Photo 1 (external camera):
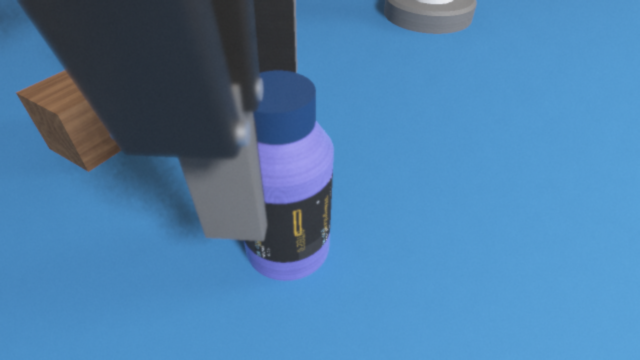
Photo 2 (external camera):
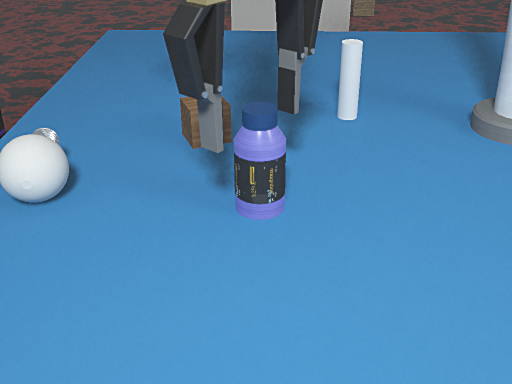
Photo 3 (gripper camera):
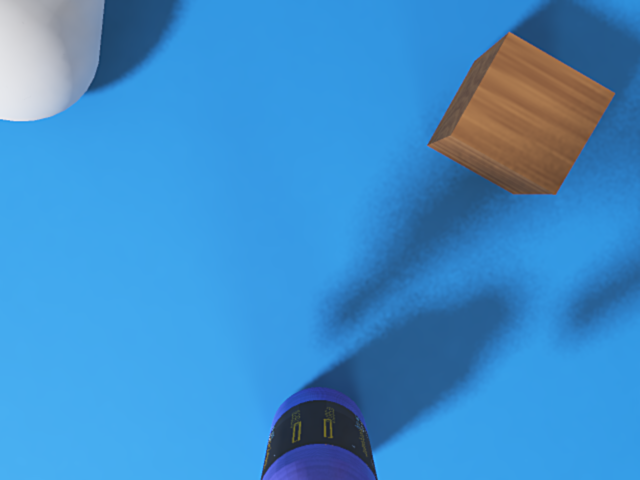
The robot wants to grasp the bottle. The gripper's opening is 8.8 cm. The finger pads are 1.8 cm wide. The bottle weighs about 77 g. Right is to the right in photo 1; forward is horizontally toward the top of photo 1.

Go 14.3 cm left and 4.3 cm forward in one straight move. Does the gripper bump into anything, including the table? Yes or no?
No
